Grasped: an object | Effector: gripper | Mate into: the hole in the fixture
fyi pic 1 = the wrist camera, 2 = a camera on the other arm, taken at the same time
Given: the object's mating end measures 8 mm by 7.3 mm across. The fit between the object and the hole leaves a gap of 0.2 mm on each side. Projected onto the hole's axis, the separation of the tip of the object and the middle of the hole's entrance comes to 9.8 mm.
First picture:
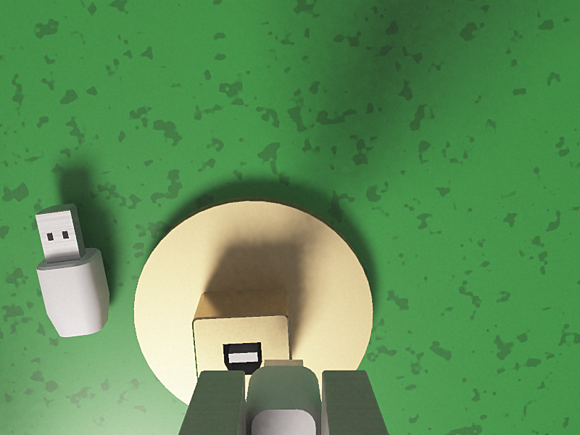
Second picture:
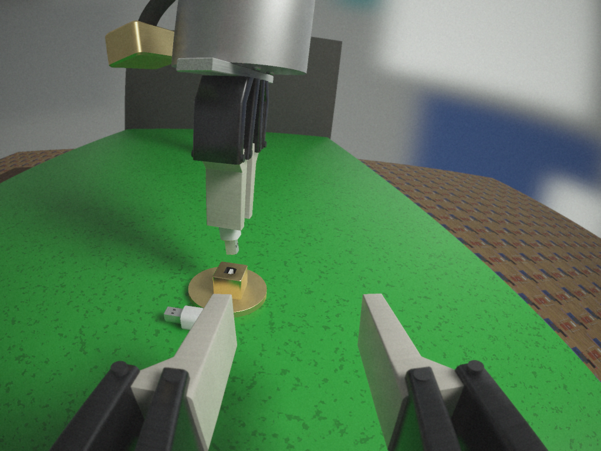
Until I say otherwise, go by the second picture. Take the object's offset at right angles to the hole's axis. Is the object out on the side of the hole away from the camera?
Yes
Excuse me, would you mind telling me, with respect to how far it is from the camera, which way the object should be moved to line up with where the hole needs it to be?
Nearer the camera
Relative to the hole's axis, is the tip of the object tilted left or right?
Right
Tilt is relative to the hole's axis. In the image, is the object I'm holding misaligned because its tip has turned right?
Yes
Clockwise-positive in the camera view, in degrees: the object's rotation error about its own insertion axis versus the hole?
3°
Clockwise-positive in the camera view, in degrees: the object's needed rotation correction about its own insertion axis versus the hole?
-3°
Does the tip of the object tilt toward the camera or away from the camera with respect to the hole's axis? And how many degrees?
Toward, 2°
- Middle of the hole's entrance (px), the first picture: (243, 359)
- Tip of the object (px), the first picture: (283, 376)
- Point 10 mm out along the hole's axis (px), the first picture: (240, 381)
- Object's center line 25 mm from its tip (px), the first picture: (283, 427)
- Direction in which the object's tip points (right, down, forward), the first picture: [-0.01, -0.11, 0.99]
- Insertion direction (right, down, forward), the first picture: [-0.01, -0.25, 0.97]
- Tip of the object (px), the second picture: (233, 252)
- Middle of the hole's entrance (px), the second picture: (230, 270)
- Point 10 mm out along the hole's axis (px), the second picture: (230, 258)
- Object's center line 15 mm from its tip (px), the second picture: (230, 233)
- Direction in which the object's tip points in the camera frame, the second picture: [0.03, 0.92, 0.39]
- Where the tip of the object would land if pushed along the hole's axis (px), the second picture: (233, 263)
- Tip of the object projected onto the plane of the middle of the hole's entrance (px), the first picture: (283, 354)
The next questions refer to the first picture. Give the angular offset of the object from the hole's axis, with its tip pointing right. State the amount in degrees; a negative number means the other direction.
1
